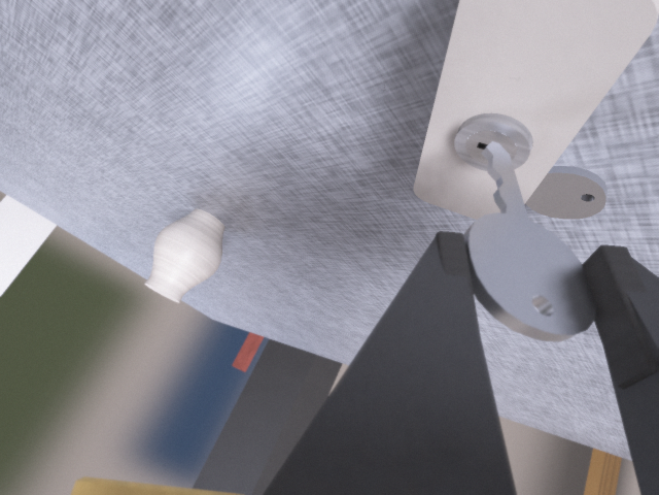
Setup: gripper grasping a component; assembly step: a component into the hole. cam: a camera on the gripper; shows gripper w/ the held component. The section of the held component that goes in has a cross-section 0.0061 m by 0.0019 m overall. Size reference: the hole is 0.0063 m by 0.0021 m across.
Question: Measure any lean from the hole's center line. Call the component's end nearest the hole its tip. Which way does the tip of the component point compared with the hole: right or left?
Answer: Left
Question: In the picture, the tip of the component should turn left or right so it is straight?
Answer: right
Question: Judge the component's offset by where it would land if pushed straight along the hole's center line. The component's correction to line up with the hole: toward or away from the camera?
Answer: Away
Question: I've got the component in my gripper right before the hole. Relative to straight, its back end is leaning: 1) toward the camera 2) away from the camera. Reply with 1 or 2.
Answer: 1
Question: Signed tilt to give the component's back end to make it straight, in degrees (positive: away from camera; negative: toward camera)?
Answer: +12°
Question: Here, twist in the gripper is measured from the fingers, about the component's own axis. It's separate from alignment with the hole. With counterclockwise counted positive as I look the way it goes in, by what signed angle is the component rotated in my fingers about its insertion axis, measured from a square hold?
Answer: -15°
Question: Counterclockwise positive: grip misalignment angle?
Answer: -15°
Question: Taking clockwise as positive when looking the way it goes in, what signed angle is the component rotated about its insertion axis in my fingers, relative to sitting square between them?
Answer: 15°
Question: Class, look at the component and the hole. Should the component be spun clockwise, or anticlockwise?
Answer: anticlockwise
